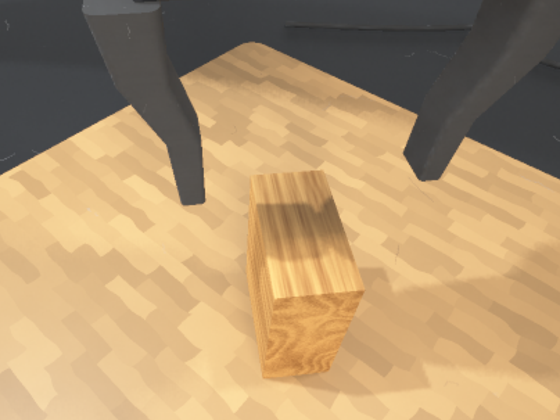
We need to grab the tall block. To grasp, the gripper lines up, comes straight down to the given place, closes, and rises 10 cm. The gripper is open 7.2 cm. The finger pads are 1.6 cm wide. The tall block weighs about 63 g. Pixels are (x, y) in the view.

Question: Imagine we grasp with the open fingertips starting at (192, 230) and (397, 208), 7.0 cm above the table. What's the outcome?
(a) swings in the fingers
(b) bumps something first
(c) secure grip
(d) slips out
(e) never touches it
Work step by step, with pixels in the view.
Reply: Way in: clear.
Between the pads: nothing. They close 0.4 cm short of it.
Answer: e
